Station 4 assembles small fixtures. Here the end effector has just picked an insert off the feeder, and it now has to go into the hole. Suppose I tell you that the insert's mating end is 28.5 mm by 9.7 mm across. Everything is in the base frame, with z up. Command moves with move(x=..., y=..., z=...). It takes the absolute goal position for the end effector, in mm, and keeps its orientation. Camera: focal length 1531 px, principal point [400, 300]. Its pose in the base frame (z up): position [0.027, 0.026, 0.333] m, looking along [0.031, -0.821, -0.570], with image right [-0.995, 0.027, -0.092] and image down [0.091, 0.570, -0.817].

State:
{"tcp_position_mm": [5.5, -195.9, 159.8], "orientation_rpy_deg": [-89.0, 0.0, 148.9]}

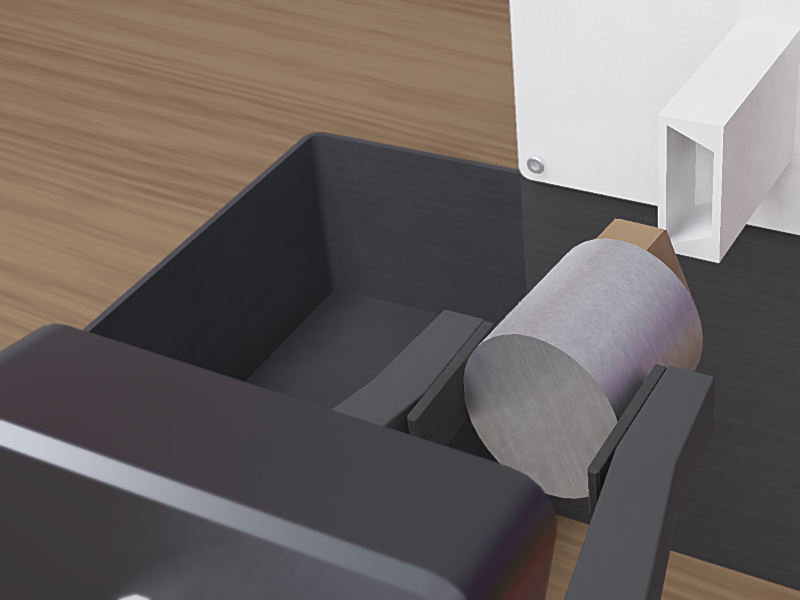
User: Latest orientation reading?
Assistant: [-89.0, 0.0, 148.9]

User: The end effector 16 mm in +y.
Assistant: move(x=5.5, y=-179.9, z=159.8)
